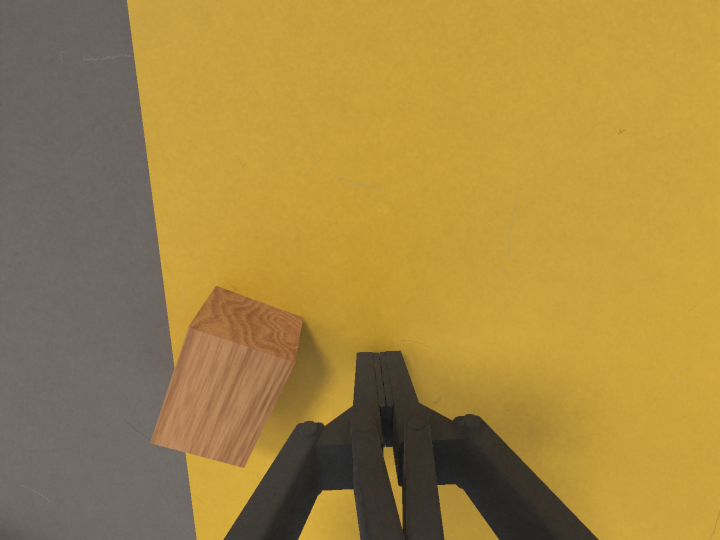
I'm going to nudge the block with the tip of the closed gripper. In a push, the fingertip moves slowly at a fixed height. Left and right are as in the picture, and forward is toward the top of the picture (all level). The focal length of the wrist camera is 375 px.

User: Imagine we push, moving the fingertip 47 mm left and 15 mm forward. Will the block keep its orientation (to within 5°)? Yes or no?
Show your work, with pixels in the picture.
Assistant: The push goes from [378, 371] to [247, 340].
In the picture, it goes mostly left.
The center of mass is at [230, 377]. Projected to the push's height, it's at [235, 365].
The push's line passes above the center of mass.
Pushing left, above the center of mass, turns it counterclockwise.
Answer: No
